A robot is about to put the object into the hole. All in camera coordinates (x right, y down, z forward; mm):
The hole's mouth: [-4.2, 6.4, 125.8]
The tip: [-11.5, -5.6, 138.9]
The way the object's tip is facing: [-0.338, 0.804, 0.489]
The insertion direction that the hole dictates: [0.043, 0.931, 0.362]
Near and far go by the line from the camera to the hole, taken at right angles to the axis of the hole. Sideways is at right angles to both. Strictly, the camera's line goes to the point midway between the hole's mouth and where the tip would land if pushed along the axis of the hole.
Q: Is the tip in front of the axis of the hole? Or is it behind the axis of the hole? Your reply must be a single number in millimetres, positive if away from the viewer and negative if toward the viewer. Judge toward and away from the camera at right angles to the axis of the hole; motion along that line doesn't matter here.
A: 17

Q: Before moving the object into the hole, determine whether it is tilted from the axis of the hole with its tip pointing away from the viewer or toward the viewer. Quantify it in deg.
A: away, 12 degrees

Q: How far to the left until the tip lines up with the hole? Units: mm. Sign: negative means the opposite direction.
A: -6

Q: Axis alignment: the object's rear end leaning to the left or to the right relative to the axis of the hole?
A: right
